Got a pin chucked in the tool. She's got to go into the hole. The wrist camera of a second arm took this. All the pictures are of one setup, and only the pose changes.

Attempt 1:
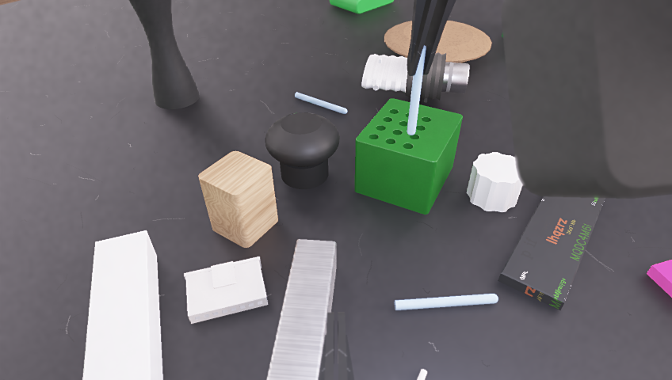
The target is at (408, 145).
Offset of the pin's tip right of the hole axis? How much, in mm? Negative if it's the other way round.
0.9
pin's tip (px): (410, 134)

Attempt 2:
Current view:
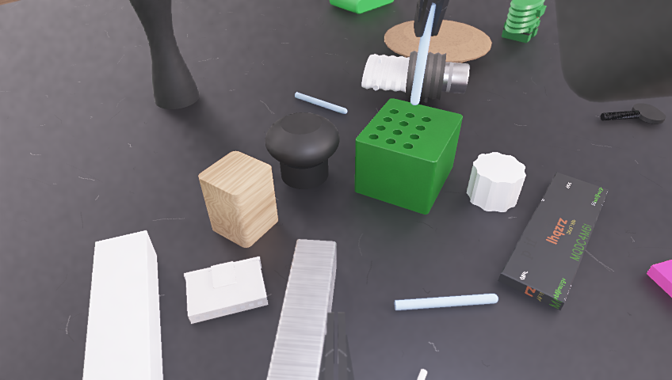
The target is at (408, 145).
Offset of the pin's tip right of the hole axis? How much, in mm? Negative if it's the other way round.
0.7
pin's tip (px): (414, 104)

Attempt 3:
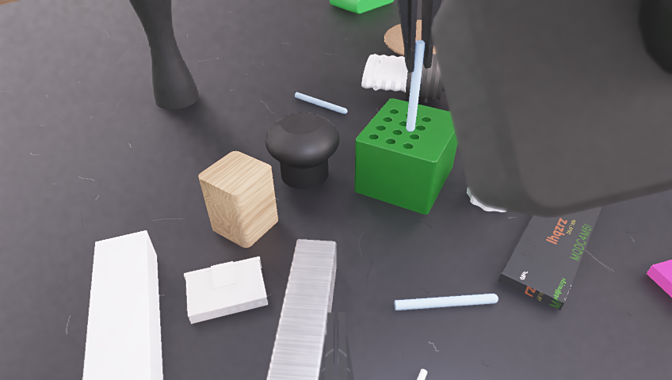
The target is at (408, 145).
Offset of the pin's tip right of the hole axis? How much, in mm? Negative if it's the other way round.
0.2
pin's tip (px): (410, 131)

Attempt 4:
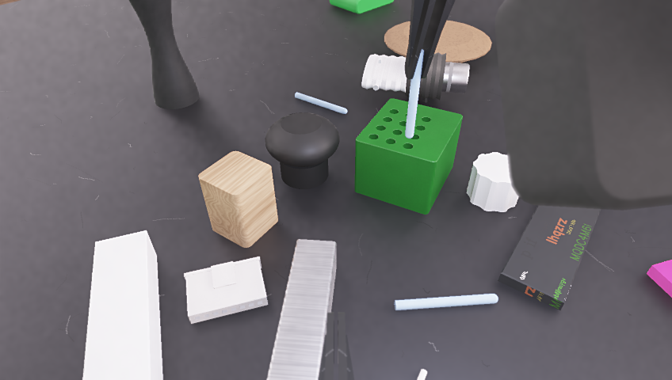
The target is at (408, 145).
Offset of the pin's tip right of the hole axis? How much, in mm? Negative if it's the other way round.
0.0
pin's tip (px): (409, 137)

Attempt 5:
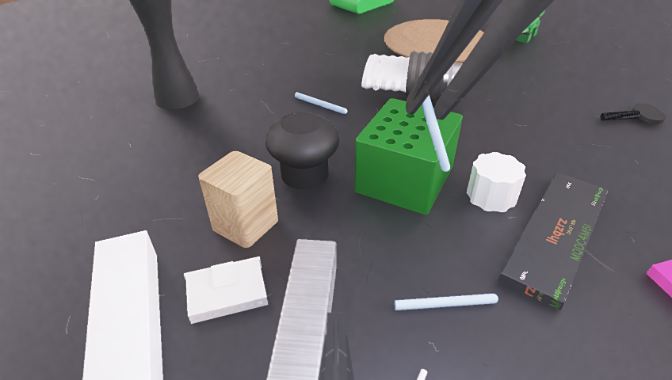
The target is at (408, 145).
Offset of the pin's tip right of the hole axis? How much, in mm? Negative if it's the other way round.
22.2
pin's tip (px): (446, 170)

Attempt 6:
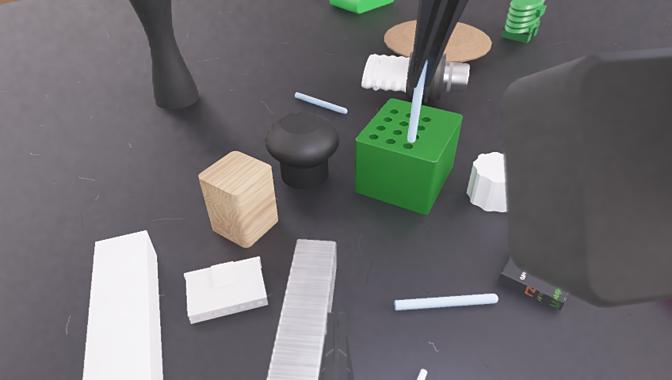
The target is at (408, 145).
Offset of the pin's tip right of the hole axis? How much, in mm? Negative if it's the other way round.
1.3
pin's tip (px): (410, 142)
